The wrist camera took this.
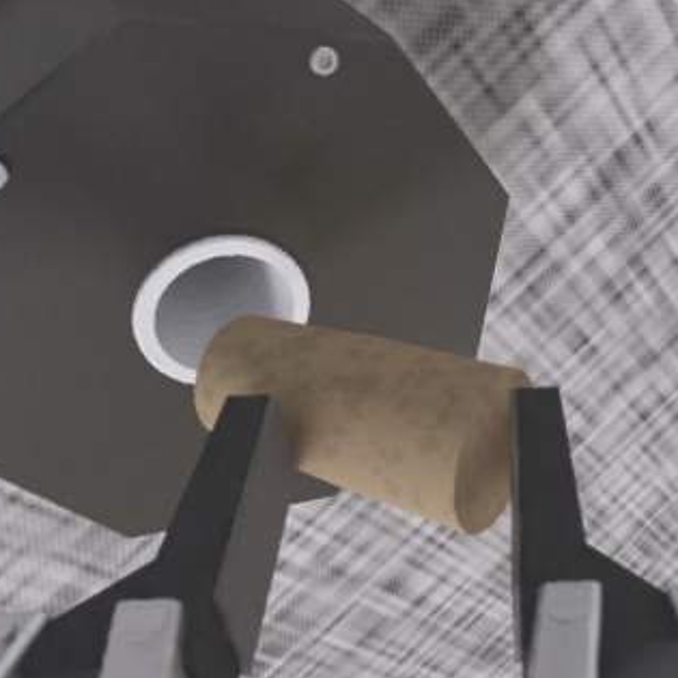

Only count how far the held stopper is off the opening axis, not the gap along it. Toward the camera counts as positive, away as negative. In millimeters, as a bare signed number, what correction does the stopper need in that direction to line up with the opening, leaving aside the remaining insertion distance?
-2.5

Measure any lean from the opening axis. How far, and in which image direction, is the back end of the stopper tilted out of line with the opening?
33° to the right

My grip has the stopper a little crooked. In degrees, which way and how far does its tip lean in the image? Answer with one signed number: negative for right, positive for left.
33°
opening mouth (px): [227, 315]
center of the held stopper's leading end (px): [241, 375]
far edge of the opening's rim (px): [253, 363]
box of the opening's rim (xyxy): [153, 254, 294, 372]
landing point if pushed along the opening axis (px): [206, 311]
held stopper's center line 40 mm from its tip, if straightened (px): [333, 541]
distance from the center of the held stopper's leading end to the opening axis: 3.7 mm
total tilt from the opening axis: 34°
